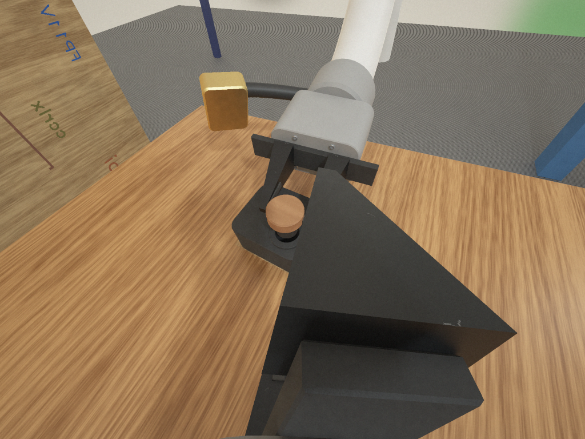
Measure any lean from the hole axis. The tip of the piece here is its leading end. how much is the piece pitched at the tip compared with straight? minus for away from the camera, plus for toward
-3°
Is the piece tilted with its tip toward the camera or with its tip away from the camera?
It's tilted 3° with its tip away from the camera.
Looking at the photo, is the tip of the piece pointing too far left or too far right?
It's pointing too far left.
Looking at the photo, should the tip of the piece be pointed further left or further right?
It should be pointed further right.
